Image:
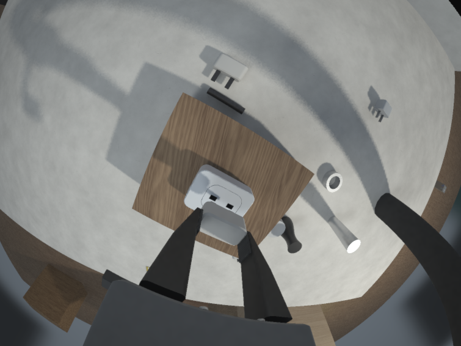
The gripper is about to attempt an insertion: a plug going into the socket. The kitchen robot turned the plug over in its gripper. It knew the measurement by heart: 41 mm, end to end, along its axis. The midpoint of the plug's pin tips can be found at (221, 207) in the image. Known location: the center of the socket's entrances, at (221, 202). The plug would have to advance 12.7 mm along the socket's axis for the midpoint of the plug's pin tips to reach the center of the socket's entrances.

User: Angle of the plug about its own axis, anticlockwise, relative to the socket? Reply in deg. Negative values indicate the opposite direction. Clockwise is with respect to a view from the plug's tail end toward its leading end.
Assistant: 0

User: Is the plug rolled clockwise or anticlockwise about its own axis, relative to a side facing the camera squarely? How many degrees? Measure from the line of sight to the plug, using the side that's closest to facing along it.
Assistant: 31° clockwise

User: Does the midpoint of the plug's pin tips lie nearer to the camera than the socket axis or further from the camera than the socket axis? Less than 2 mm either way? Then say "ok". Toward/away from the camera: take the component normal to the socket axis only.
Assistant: ok

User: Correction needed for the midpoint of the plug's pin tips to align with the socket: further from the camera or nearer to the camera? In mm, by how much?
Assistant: 0 mm

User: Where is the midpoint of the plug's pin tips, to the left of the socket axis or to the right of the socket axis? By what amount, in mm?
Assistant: 0 mm
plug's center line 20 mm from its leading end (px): (221, 218)
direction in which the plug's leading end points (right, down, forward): [-0.01, -0.37, 0.93]
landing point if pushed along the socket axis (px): (221, 202)
